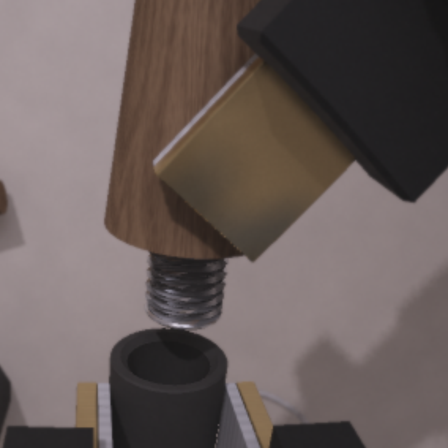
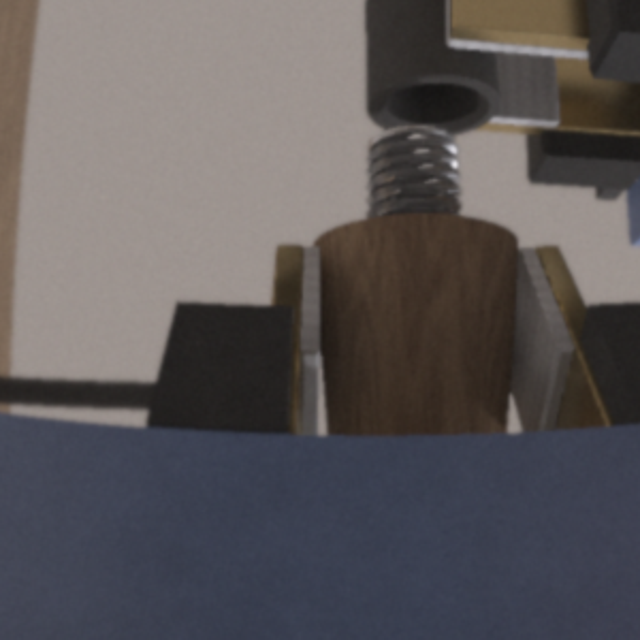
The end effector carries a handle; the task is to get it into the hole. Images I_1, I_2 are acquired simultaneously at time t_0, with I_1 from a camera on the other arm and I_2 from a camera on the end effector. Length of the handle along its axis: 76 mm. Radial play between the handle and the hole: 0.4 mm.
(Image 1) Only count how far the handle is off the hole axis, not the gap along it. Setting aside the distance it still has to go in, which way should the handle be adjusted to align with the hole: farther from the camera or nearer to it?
Nearer
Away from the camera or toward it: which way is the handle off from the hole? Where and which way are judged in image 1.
away
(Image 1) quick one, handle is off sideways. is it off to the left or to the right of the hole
to the right
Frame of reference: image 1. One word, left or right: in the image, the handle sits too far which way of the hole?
right
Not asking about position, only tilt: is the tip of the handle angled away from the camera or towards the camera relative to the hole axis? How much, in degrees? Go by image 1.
towards, 0.5°
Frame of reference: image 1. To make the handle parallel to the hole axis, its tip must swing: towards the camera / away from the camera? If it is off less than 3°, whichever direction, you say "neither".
neither
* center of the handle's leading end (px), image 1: [183, 312]
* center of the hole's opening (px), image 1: [169, 356]
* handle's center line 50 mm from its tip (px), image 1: [202, 56]
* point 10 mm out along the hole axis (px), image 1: [173, 312]
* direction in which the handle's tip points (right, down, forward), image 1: [-0.03, 0.93, 0.37]
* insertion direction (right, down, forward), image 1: [-0.02, 0.93, 0.38]
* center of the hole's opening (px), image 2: [433, 110]
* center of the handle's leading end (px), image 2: [413, 144]
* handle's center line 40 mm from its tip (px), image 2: [417, 382]
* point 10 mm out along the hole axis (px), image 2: [436, 162]
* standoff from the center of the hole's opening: 8 mm
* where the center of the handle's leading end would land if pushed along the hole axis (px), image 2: [411, 102]
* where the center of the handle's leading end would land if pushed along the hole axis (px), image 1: [179, 345]
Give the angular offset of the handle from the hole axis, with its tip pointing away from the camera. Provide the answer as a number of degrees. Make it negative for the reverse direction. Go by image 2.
0.3
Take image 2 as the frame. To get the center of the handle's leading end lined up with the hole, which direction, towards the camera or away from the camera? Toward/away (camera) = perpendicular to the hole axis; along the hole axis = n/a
away
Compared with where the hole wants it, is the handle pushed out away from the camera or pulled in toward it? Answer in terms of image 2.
Pulled in
